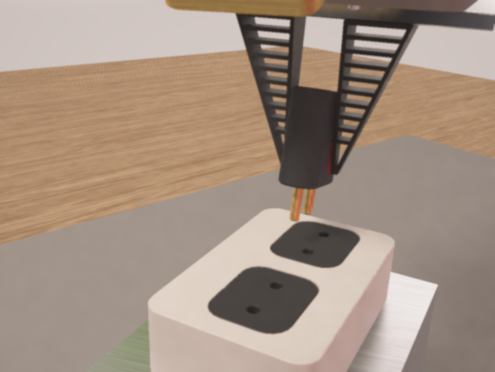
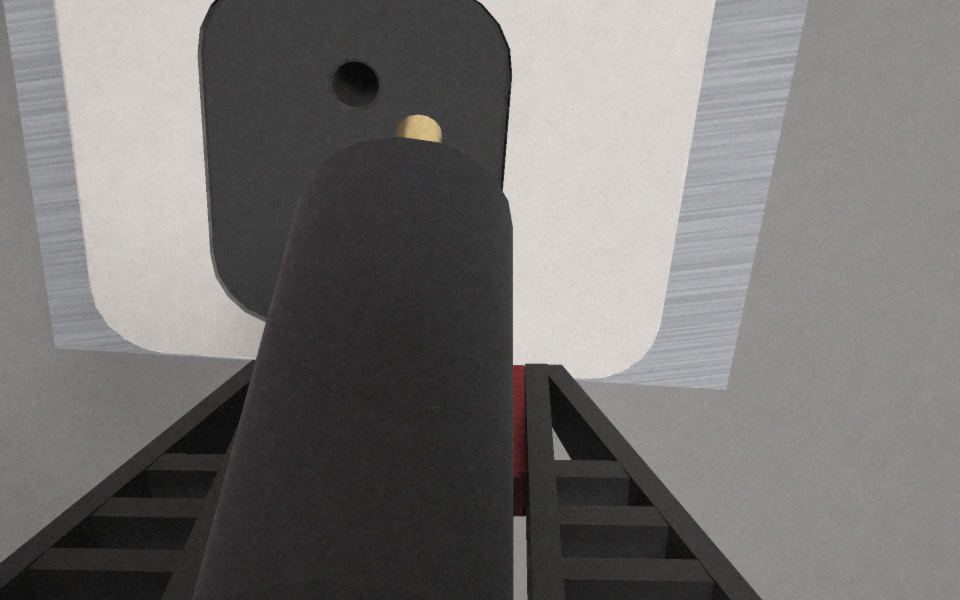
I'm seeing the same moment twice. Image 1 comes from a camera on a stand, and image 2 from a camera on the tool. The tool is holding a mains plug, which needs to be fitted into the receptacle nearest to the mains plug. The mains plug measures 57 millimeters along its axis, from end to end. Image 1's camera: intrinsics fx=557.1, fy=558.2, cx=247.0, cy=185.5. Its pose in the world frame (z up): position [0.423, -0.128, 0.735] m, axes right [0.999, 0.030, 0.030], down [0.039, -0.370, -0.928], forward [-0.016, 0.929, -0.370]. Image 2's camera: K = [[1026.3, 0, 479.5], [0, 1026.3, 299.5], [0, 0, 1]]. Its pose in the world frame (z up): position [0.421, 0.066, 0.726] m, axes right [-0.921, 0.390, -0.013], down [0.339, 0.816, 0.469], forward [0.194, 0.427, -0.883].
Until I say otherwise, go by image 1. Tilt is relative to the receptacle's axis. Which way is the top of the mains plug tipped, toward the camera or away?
away
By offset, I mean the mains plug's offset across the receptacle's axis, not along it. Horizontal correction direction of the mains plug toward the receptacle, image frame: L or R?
R
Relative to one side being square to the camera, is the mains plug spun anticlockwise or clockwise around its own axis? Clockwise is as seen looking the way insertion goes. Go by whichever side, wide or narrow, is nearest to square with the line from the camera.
Clockwise
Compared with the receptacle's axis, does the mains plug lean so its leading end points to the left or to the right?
Left
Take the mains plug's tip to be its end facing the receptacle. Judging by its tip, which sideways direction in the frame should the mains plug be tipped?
Right
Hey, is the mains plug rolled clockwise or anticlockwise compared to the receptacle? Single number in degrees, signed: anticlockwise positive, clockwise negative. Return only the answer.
4
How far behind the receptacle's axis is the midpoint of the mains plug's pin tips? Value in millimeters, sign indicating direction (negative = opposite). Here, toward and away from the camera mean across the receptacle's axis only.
2.9
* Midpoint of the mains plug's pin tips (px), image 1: [300, 217]
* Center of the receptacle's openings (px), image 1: [316, 242]
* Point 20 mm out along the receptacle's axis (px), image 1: [319, 201]
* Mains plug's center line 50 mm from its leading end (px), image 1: [318, 106]
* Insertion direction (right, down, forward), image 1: [-0.03, 0.93, 0.37]
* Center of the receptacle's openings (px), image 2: [354, 169]
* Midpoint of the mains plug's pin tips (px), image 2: [423, 211]
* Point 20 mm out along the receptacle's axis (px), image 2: [328, 245]
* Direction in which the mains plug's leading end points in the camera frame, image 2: [0.02, -0.66, 0.75]
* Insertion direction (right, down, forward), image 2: [0.01, -0.47, 0.88]
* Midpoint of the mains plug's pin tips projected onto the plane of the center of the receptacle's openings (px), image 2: [429, 174]
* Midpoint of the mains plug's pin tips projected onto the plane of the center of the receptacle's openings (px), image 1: [299, 238]
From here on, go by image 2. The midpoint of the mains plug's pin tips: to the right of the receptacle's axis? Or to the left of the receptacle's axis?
Right
